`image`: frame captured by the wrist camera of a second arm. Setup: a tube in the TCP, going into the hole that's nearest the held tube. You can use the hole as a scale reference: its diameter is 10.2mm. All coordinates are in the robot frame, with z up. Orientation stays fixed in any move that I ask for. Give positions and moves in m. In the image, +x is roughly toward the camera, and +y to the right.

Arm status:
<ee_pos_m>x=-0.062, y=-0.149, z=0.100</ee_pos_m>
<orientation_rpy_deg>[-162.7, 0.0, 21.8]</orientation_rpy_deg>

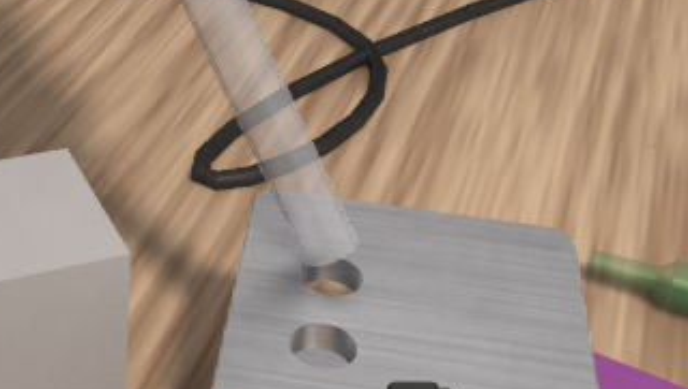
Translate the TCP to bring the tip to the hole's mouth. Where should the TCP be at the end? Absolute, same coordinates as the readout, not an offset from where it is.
x=-0.059, y=-0.149, z=0.097
